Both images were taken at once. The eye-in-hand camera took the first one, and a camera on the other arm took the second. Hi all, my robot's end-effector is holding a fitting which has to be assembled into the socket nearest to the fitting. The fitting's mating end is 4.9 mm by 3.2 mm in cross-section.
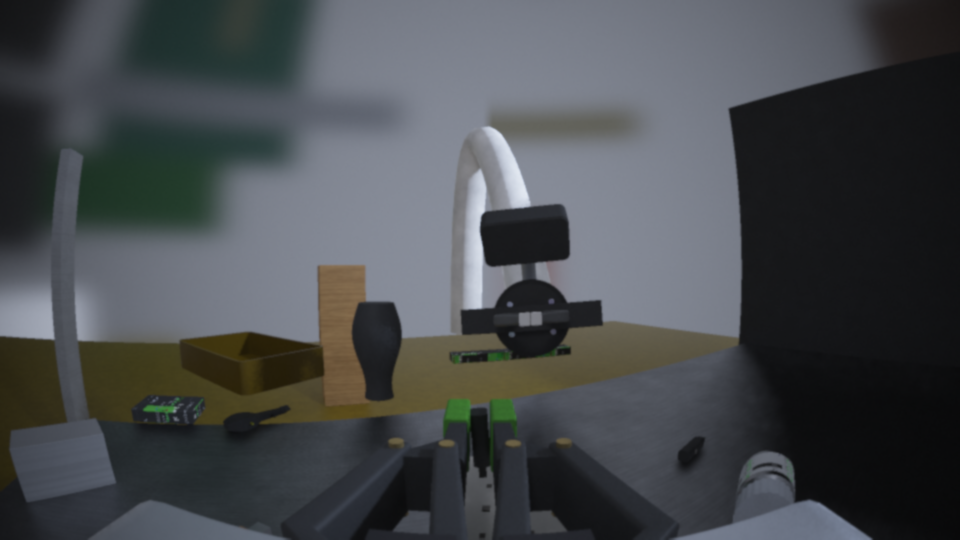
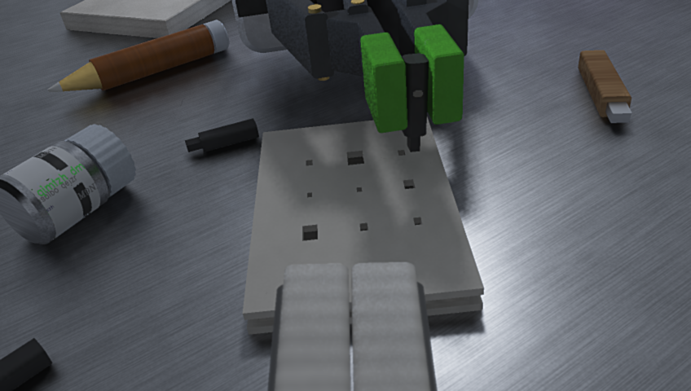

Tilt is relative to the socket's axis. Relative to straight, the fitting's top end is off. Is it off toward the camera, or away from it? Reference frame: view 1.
toward

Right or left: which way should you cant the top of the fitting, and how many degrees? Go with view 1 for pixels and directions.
Right, 3.5 degrees

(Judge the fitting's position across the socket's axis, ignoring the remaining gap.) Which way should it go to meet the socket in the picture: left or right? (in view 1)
Right

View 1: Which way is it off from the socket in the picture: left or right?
Left

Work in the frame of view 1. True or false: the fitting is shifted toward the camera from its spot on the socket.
False

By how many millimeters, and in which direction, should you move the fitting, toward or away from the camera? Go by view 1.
3 mm toward the camera
